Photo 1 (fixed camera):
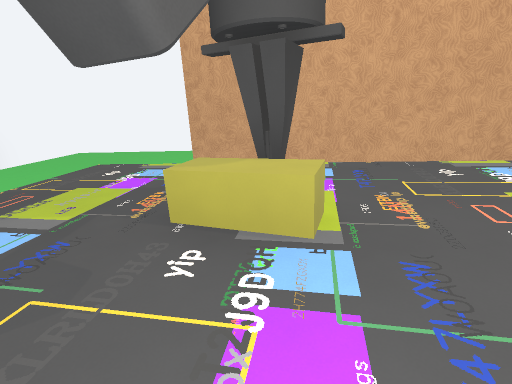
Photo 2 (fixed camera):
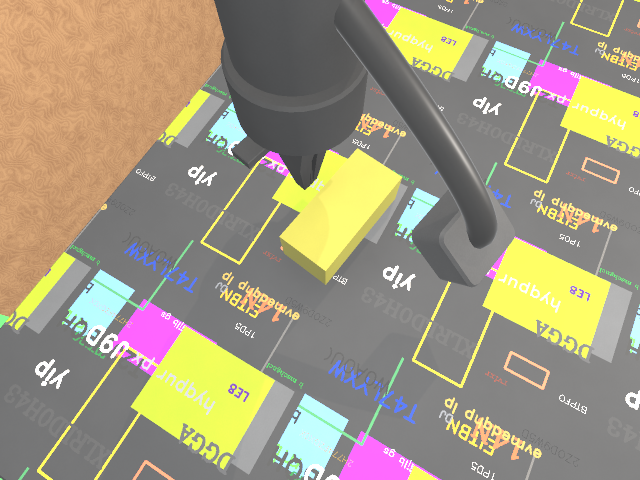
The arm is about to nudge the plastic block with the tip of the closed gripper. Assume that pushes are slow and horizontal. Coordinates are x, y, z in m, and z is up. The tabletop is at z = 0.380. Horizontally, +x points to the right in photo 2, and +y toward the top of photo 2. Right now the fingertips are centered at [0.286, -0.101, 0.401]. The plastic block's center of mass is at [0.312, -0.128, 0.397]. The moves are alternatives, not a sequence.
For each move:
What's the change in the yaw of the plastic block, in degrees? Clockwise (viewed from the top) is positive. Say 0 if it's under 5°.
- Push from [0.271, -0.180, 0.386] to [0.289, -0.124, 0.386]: 21
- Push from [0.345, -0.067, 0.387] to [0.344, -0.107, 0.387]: 14
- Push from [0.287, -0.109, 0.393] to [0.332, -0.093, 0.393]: 20
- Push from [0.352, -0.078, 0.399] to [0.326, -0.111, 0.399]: 0
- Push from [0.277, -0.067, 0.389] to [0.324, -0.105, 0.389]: 23
